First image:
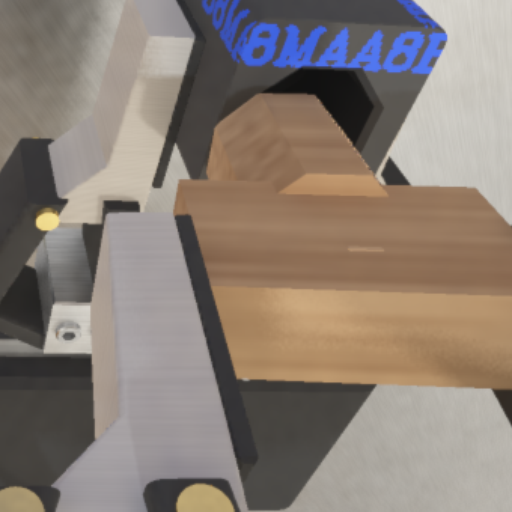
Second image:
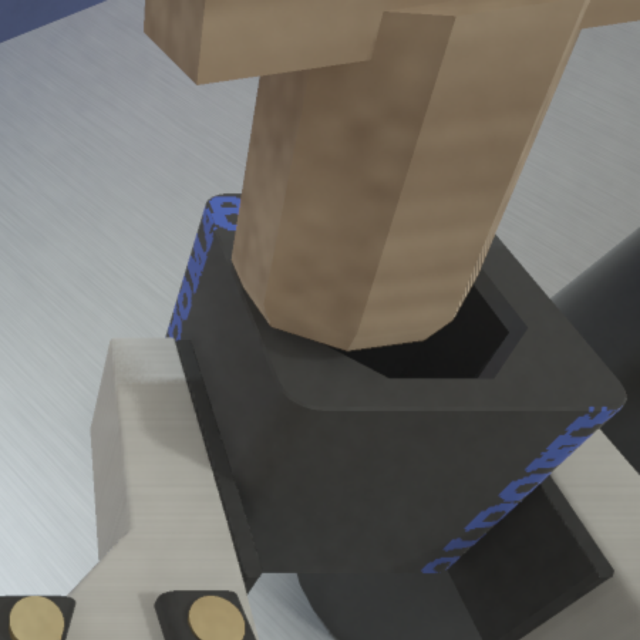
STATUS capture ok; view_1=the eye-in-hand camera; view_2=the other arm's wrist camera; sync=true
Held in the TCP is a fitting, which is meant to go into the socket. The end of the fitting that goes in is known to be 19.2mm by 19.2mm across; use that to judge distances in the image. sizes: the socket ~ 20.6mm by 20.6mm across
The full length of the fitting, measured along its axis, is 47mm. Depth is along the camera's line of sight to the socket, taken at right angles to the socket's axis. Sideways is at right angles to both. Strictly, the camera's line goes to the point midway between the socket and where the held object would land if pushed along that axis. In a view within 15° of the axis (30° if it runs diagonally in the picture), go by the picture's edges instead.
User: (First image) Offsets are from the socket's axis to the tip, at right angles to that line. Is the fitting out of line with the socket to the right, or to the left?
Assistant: left
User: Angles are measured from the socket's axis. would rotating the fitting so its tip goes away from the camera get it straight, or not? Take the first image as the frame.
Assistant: no
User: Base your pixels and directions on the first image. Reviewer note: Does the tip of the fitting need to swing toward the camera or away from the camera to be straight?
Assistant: The tip needs to swing 9.8° toward the camera.
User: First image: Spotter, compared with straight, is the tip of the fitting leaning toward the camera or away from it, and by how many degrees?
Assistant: Away from the camera, 9.8°
